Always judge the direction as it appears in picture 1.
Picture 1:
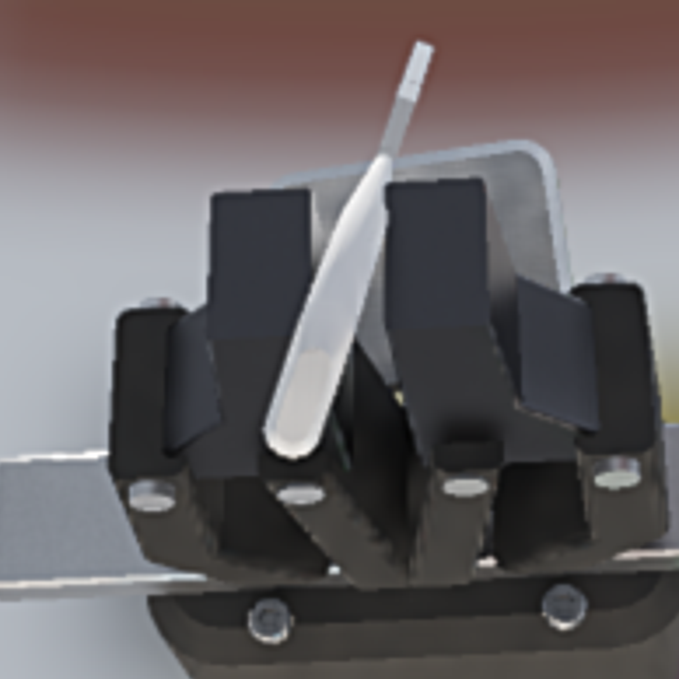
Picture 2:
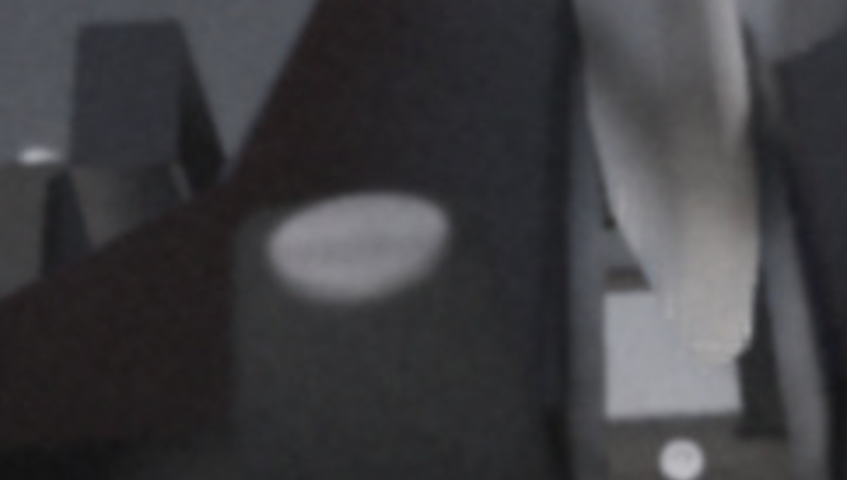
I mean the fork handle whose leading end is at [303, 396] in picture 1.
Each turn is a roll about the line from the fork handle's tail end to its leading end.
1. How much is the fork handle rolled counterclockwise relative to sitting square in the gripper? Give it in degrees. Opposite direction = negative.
-23
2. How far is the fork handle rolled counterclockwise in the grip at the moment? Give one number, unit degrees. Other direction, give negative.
-23
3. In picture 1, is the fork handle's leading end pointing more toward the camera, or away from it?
Toward
